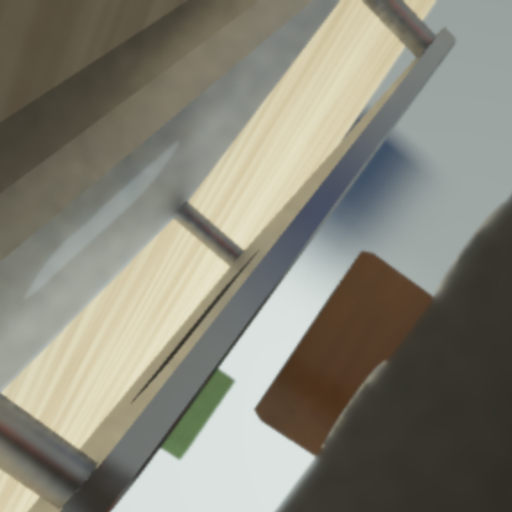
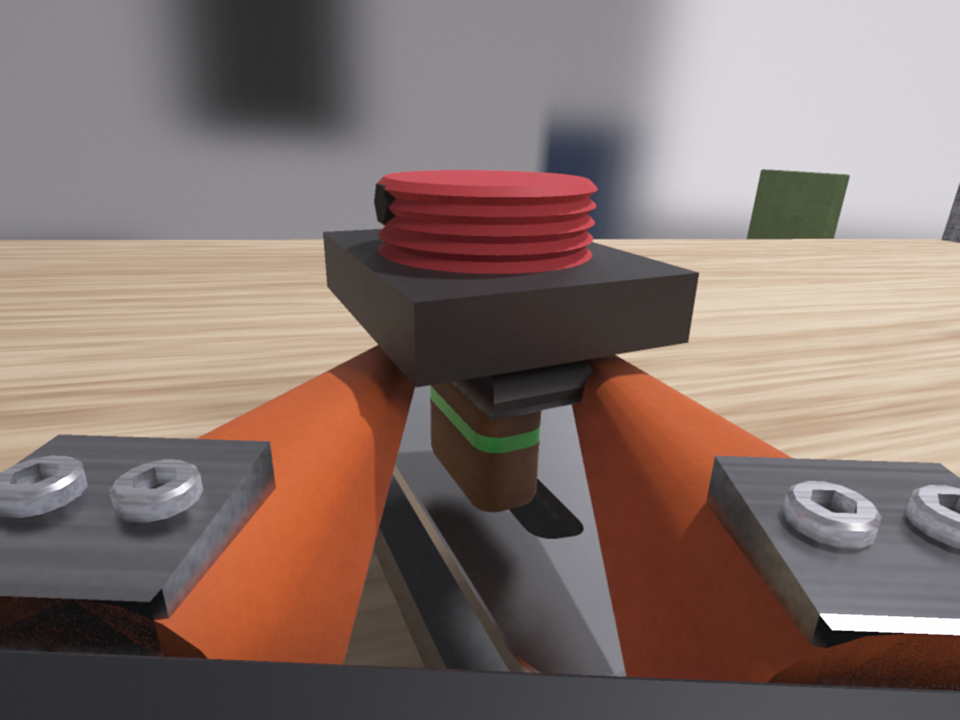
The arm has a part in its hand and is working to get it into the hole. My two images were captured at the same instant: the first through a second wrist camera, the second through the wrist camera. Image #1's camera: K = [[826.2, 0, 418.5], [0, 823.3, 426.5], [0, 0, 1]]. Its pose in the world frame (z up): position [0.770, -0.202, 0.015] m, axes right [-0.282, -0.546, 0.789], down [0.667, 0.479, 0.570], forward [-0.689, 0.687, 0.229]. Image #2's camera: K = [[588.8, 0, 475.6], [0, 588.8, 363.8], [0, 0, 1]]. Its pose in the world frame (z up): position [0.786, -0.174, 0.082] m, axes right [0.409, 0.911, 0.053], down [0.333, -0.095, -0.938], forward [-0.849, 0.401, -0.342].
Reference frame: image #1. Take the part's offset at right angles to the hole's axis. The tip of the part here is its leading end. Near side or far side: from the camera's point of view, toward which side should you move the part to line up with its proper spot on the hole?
Far side

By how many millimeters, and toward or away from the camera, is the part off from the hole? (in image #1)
9.0 mm toward the camera.

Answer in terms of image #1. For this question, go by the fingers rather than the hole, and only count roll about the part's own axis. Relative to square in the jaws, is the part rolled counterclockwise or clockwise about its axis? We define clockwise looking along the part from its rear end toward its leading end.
Counterclockwise

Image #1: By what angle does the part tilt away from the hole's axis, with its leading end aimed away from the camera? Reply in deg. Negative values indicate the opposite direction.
+7.0

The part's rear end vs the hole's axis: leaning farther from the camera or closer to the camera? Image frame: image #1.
Closer
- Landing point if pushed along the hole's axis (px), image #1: (265, 287)
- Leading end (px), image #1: (310, 326)

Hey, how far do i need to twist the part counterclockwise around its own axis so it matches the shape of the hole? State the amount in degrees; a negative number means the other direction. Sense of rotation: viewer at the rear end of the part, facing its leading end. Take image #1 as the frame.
-0.6
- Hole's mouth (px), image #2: (528, 497)
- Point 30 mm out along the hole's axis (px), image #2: (555, 364)
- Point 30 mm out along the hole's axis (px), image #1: (382, 471)
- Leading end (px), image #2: (479, 471)
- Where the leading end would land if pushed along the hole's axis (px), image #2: (474, 502)
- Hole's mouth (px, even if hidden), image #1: (217, 337)

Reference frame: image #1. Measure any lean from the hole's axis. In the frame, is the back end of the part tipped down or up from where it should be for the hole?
up

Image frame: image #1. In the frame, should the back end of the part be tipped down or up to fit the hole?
down
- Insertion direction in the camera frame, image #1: [-0.72, -0.62, -0.30]
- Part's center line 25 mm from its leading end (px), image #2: (482, 354)

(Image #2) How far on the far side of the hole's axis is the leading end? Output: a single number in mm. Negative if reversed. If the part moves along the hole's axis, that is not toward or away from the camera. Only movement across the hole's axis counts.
-6.7

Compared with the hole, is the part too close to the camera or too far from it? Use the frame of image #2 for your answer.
Too close

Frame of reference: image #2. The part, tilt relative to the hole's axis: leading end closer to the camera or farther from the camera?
Farther

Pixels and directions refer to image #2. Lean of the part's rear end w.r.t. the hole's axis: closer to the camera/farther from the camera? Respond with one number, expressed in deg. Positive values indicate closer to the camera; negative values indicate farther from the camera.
+5.5
